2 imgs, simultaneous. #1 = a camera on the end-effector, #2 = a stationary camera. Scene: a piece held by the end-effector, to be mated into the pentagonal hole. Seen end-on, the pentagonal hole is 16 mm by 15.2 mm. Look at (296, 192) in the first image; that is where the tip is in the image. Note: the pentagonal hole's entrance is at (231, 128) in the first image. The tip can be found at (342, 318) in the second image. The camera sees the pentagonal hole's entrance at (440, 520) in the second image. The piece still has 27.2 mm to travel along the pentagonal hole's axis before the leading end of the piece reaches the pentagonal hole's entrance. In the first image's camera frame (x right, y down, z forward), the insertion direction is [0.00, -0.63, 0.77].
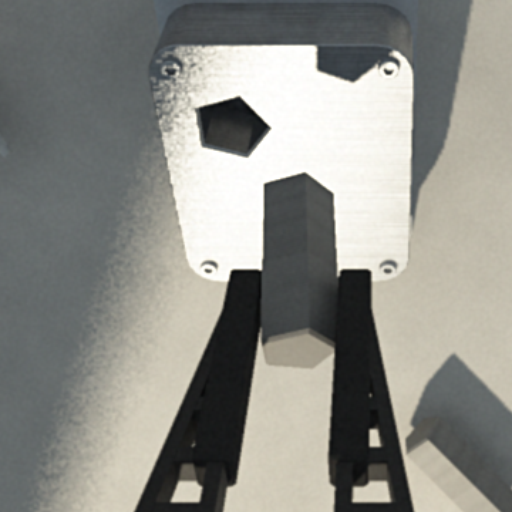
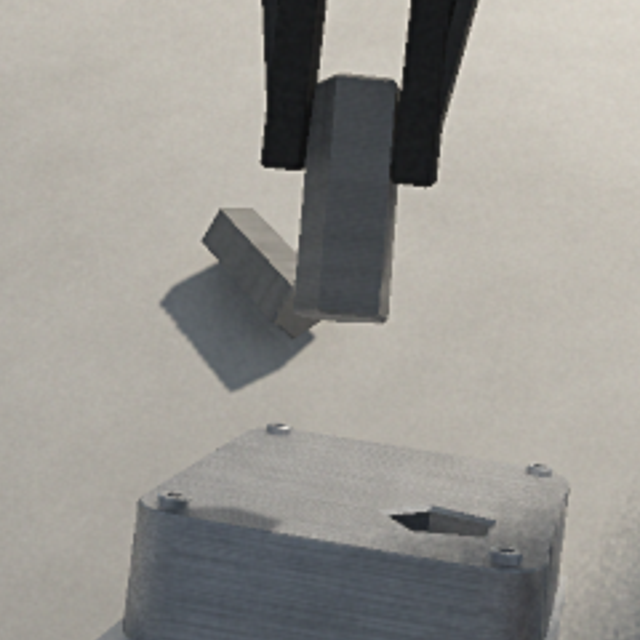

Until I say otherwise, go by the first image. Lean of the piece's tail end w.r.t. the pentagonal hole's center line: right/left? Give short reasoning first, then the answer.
Tip at (296, 192)
30 mm back along its center line: (298, 327)
If it were straight, that would be at (281, 308)
The difference has a component of 20.6 px right
At about 5.84 px/mm, that's 20.6 / 5.84 = 3.5 mm
Its tail end leans asin(3.5 / 30) = 7° that way, so its tip points left
Answer: Right
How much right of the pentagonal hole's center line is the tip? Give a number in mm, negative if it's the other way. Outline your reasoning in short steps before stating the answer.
Tip at (296, 192), pentagonal hole at (231, 128)
Gap along the axis ≈ 27.2 mm
Pushed straight in, it lands at (306, 112)
Its miss has a component of 70.7 px right
Scale that way ≈ 4.53 px/mm
Offset = 70.7 / 4.53 = 15.6 mm
Answer: 15.6
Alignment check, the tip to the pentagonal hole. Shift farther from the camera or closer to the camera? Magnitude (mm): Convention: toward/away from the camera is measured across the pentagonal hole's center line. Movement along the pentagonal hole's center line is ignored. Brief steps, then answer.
The first image: tip at (296, 192), pentagonal hole at (231, 128)
The second image: tip at (342, 318), pentagonal hole at (440, 520)
Let g be the gap along the axis, d the offset away from the first image's camera, and s the offset to the right in the first image
s ≈ 15.6 mm
In the first image it looks 9.4 mm out along the axis: 0.61 g + 0.79 d - 0.05 s = 9.4
In the second image it looks 25.9 mm out along the axis: 0.97 g + 0.22 d + 0.08 s = 25.9
Solving: g = 27.3 mm, d = -8.2 mm
Answer: 8.2 mm farther
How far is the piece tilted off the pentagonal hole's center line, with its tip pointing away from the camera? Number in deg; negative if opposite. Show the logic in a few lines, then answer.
Tip at (296, 192)
30 mm back along its center line: (298, 327)
If it were straight, that would be at (281, 308)
The difference has a component of 19.2 px farther from the camera
At about 3.88 px/mm, that's 19.2 / 3.88 = 4.9 mm
Its tail end leans asin(4.9 / 30) = 9° that way, so its tip points closer to the camera
Answer: -9
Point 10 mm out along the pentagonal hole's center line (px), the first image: (224, 155)
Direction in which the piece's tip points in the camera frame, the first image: [-0.08, -0.77, 0.64]
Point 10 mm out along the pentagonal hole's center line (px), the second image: (449, 451)
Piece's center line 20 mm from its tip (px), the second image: (353, 181)
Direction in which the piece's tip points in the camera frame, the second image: [-0.08, 0.97, -0.22]
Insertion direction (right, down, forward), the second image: [-0.12, 0.99, -0.02]
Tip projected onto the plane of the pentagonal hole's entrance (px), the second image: (319, 507)
